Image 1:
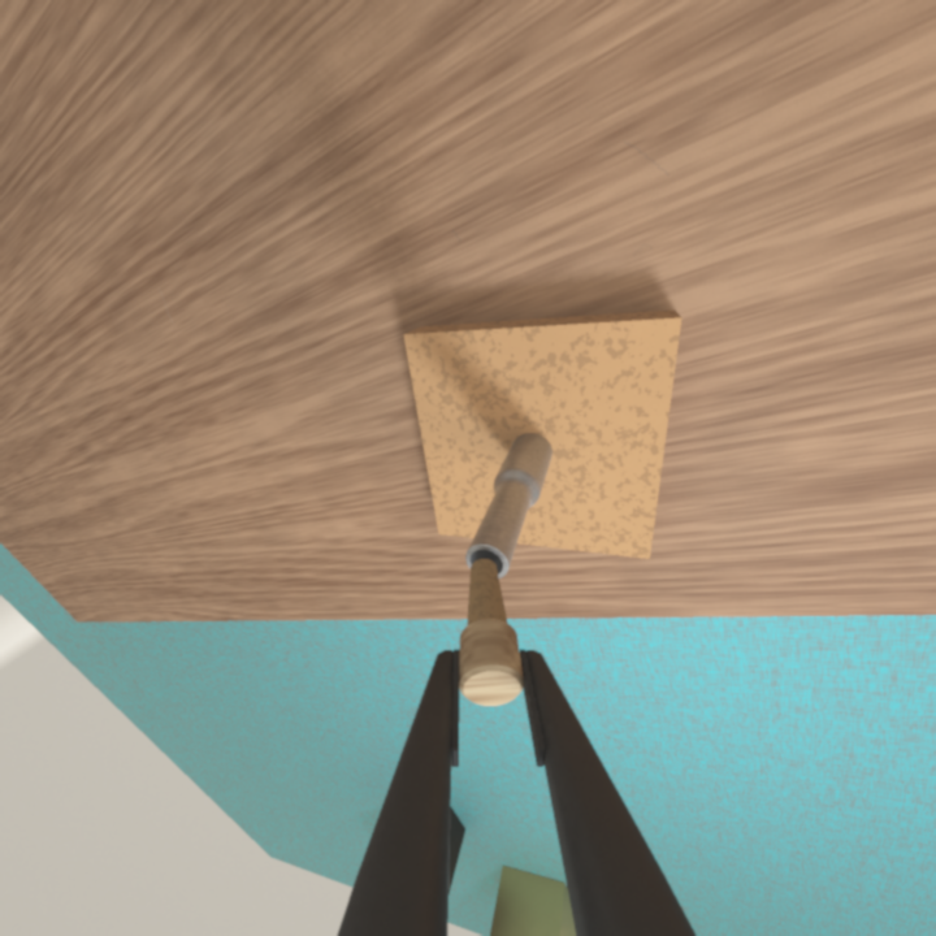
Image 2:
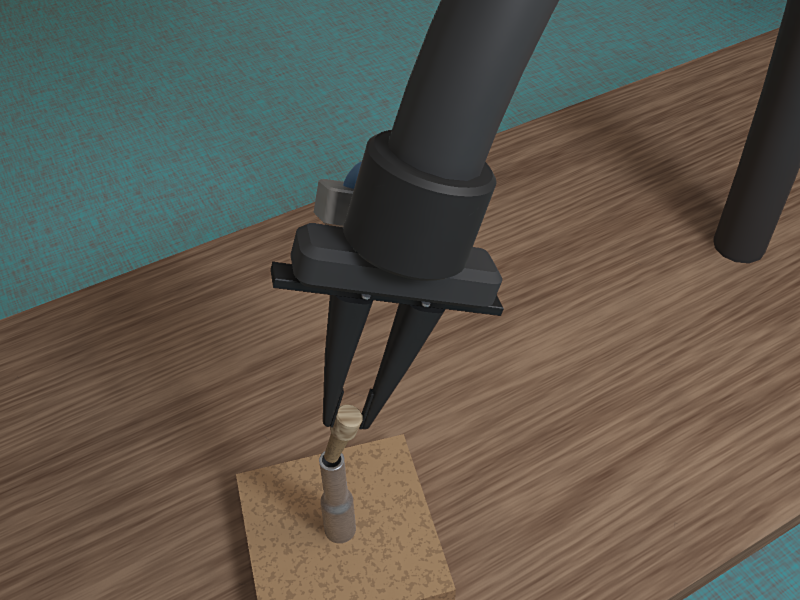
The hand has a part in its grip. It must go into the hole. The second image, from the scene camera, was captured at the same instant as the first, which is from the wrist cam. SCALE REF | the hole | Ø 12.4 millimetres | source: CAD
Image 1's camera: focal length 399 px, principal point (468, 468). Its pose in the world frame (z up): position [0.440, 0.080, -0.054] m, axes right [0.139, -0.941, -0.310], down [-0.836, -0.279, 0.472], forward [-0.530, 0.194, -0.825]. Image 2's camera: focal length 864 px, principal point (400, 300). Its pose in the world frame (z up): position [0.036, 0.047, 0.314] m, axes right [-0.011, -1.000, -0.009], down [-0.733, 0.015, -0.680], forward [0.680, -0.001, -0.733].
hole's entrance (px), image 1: (486, 563)
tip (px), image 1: (483, 568)
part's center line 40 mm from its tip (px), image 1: (490, 674)
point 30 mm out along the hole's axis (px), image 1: (459, 630)
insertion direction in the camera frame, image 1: [0.31, -0.47, 0.83]
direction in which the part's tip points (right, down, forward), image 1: [-0.01, -0.48, 0.88]
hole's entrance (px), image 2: (331, 459)
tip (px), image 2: (331, 456)
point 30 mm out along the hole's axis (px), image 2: (328, 432)
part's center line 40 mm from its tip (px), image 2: (348, 418)
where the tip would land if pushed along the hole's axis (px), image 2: (331, 459)
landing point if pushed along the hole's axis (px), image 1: (486, 562)

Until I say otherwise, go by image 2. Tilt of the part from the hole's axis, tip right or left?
left

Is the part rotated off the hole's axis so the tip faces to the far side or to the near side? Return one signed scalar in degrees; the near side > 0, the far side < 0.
1

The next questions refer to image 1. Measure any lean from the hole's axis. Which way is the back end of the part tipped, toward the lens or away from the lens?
Toward the lens

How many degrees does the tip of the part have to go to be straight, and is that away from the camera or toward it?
6°, toward the camera
